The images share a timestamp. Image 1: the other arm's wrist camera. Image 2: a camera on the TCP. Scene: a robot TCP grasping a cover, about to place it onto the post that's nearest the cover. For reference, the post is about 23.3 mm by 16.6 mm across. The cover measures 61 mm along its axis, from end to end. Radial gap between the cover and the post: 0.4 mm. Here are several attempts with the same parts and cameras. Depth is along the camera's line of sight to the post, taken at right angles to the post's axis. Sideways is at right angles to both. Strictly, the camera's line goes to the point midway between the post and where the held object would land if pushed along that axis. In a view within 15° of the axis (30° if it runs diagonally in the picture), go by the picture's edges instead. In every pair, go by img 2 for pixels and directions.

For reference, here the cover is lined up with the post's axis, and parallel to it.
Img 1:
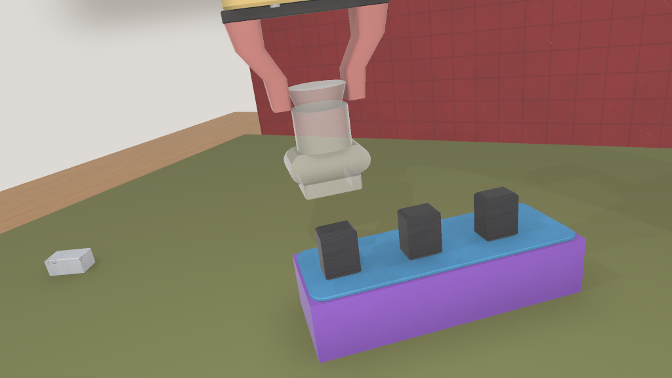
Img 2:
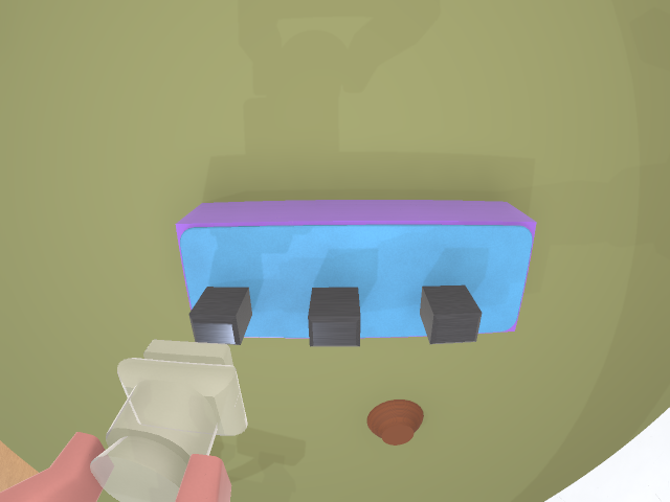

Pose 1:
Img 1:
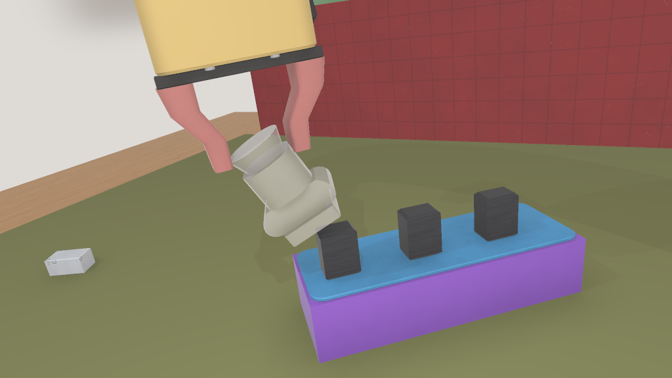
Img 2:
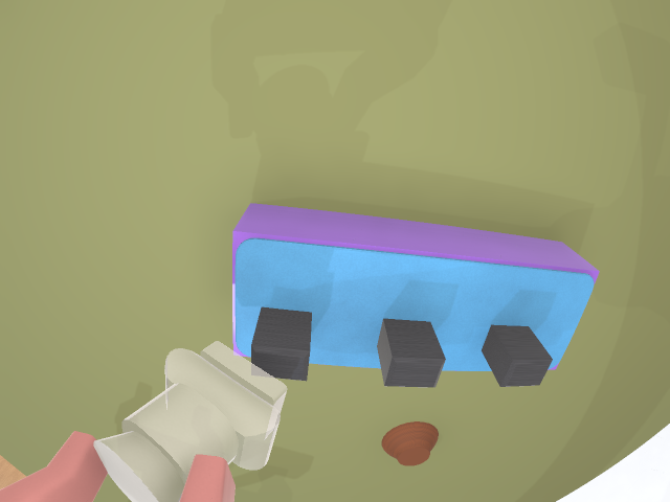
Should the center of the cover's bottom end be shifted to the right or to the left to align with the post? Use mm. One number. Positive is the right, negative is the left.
+11.5
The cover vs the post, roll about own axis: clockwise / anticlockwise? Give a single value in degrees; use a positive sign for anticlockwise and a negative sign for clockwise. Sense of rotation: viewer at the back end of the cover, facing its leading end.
-9
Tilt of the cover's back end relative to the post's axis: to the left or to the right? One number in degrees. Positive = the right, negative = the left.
-28
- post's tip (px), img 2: (279, 366)
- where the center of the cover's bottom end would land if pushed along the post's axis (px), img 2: (249, 371)

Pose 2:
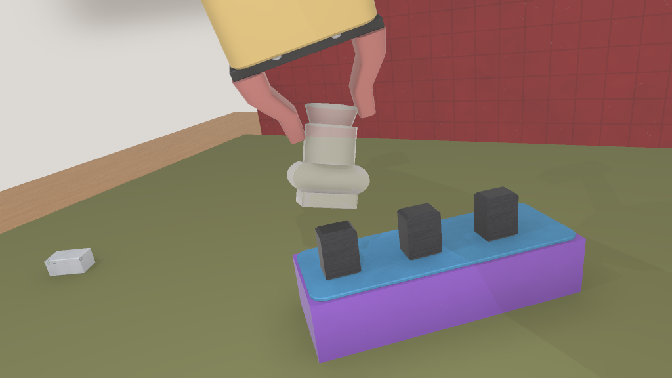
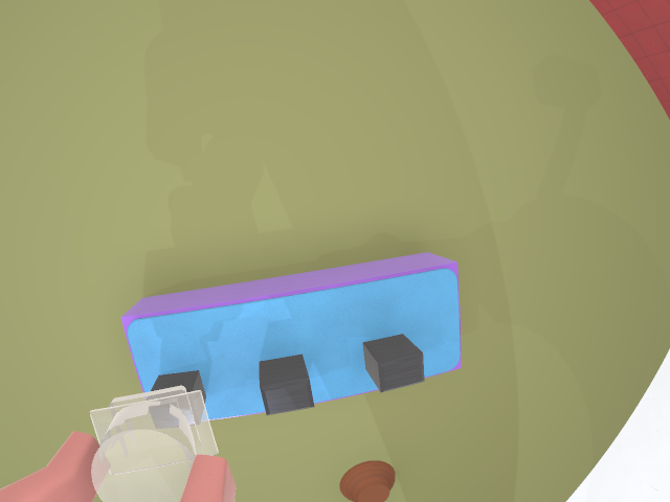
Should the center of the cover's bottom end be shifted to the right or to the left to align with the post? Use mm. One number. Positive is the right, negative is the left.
+5.8
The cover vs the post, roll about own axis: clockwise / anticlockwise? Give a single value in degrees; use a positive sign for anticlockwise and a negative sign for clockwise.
0
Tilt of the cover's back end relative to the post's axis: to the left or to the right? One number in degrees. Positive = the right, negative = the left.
+4
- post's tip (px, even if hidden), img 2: (172, 415)
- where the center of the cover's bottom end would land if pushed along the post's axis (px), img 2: (162, 405)

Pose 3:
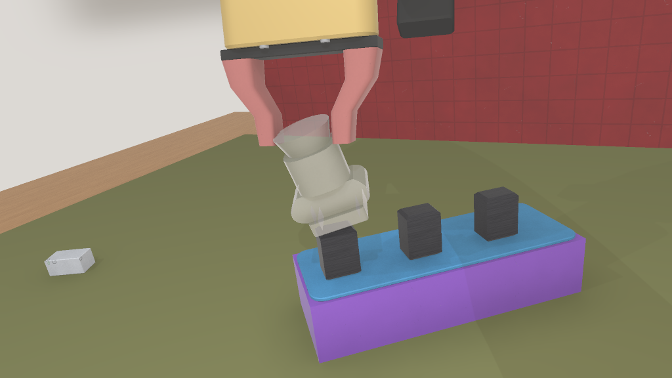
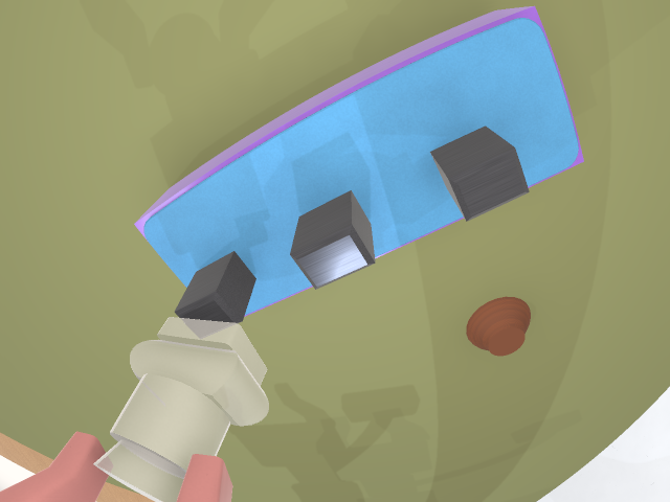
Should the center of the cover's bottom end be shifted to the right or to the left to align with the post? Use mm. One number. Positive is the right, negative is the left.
-7.2
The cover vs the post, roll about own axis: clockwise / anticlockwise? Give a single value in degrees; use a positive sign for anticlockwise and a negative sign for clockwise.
-17
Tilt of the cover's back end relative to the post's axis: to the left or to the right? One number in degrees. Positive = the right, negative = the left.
-8
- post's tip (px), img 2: (206, 320)
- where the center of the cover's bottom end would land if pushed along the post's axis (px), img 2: (222, 328)
